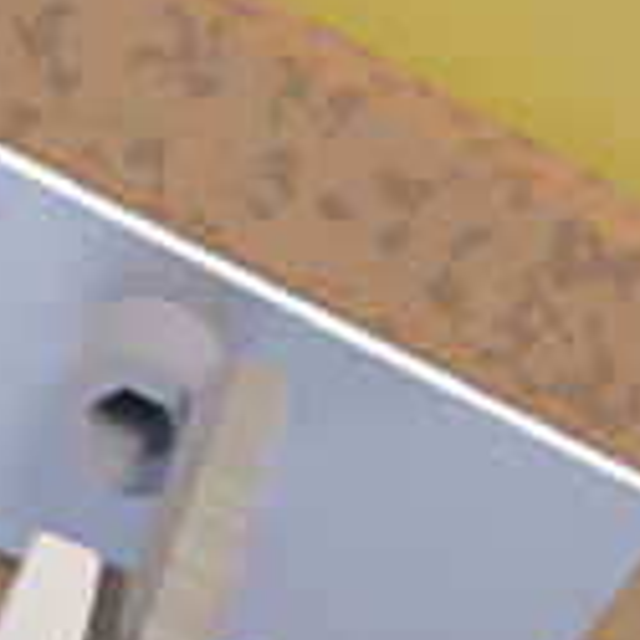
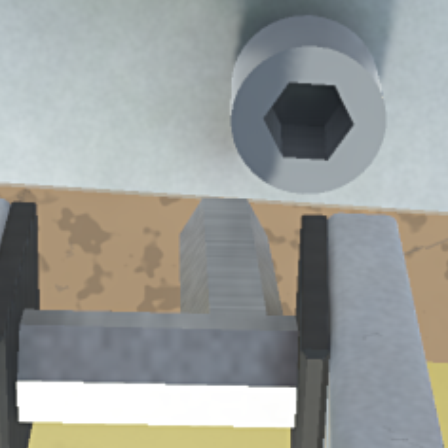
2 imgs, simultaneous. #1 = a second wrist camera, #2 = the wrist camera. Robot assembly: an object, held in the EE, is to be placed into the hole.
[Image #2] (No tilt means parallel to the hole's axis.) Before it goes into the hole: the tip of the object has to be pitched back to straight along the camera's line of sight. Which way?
Toward the lens
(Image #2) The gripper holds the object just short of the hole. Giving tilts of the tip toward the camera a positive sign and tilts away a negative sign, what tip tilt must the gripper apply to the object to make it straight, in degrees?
+9°
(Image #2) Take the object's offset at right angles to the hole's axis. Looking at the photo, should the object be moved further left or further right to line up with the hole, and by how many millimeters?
Further right, 8.7 mm
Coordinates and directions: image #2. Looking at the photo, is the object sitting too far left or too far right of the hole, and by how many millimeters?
Too far left, 8.7 mm
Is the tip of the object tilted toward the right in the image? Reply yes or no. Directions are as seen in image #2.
no
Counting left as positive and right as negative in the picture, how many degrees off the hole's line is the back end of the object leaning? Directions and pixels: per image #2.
-2°
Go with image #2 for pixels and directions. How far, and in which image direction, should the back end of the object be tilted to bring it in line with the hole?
2° to the left
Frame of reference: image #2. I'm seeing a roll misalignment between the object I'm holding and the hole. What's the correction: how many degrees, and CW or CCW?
2° CW
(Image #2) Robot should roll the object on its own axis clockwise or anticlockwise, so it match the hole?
clockwise
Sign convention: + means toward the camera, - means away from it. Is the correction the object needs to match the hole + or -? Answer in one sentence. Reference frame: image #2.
The correction is +.
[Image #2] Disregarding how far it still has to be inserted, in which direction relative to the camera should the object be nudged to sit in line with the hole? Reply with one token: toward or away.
toward
